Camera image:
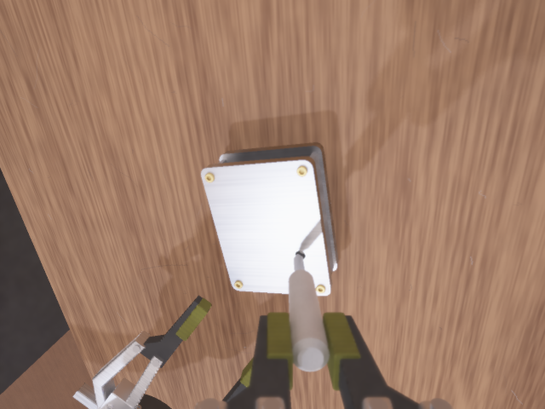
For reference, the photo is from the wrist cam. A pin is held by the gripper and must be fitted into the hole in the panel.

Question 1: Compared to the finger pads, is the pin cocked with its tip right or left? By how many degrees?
2 degrees right
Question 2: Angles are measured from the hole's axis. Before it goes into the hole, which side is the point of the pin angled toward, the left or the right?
It's angled toward the left.
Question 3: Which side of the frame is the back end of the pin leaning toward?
Right
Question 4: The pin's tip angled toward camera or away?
away
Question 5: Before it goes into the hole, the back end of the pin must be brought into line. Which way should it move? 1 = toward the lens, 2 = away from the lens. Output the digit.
2
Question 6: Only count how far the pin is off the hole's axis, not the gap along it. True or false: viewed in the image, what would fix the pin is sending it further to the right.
True
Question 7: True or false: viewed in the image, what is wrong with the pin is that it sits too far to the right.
False
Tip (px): (297, 254)
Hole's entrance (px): (300, 255)
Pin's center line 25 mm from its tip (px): (299, 271)
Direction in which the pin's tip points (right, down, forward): [0.03, -0.22, 0.98]
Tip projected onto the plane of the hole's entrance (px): (297, 254)
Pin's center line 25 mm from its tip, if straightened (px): (285, 281)
